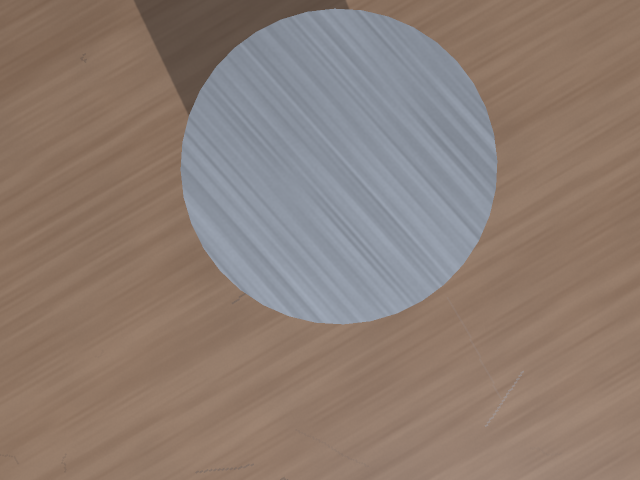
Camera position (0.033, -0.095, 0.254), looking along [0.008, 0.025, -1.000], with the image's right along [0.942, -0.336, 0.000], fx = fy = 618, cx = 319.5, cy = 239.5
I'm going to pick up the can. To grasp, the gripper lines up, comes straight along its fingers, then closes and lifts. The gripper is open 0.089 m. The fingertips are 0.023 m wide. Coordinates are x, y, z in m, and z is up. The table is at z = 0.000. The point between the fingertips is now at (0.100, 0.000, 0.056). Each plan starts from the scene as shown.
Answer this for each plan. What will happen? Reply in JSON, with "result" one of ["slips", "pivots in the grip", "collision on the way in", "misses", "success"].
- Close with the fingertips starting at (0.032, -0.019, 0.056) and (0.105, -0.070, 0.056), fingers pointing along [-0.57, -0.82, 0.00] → {"result": "misses"}
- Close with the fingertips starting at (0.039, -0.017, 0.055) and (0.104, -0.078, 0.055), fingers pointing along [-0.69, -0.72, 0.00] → {"result": "misses"}
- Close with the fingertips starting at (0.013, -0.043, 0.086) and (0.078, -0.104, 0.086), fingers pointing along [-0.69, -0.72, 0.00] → {"result": "success"}
